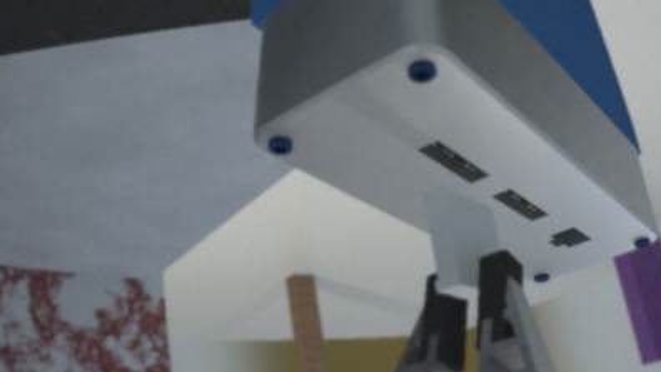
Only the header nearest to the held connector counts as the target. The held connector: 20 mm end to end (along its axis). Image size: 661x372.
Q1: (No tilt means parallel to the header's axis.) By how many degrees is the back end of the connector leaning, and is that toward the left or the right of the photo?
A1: 3°, toward the right.
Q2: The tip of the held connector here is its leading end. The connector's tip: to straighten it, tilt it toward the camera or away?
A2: Away, by 6°.
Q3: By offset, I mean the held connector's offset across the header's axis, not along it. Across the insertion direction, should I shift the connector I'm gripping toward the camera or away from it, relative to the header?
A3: I should shift it toward the camera.
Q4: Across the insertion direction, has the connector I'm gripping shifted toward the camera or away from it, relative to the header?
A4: It has shifted away from the camera.
